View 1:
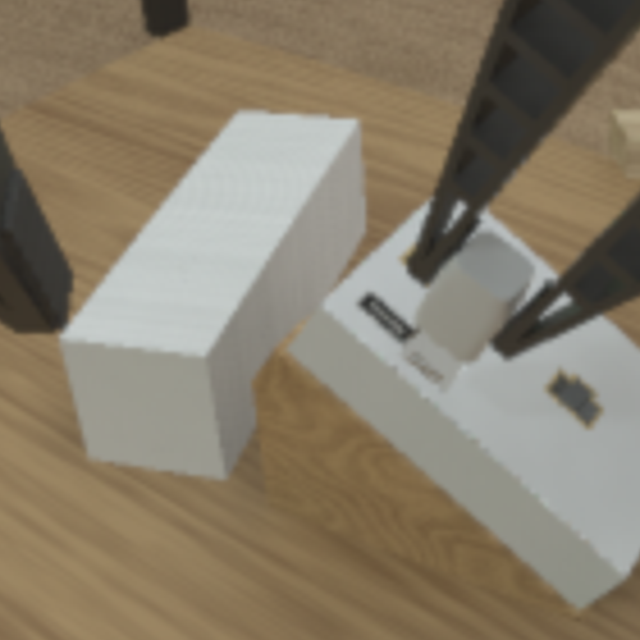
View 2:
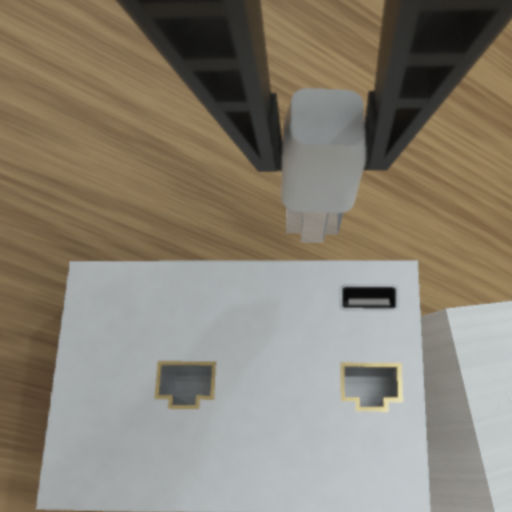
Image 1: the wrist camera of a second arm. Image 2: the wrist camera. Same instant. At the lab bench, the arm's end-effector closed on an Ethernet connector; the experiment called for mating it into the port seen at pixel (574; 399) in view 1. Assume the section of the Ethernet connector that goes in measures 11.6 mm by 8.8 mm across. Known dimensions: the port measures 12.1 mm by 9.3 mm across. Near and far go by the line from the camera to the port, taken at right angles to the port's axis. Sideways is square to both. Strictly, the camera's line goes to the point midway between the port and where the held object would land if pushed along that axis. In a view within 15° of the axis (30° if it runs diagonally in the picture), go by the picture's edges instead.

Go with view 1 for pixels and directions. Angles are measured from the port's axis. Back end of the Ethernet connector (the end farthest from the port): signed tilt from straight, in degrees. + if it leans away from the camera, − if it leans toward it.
-7°
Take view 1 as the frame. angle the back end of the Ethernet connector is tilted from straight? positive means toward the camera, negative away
+7°
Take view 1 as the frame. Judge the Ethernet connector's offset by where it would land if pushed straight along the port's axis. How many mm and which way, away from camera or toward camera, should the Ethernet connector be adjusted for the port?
36 mm away from the camera.
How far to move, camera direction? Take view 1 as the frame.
36 mm away from the camera.
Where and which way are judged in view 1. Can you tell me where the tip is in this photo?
[430, 364]
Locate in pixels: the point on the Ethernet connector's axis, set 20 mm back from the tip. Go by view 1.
[466, 309]
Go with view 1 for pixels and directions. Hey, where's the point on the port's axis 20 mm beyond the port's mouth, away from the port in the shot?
[625, 353]
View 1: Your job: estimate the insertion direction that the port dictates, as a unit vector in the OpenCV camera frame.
[-0.44, 0.39, 0.81]
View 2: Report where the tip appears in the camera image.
[311, 221]
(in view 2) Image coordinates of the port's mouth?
[185, 380]
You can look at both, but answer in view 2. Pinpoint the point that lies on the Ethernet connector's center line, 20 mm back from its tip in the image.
[319, 168]
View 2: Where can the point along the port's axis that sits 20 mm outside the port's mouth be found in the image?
[163, 364]
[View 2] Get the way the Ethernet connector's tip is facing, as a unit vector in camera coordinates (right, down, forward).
[-0.04, 0.41, 0.91]
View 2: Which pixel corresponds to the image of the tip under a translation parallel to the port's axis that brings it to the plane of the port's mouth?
[312, 242]
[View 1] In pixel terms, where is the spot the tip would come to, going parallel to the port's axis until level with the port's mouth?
[401, 396]
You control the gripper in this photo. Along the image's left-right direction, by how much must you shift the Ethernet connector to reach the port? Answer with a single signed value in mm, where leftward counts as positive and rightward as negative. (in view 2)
+41 mm
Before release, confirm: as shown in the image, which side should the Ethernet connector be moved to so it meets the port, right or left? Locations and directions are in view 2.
Left
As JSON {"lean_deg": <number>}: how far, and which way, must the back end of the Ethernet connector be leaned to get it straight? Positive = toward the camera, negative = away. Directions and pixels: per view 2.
{"lean_deg": 4}
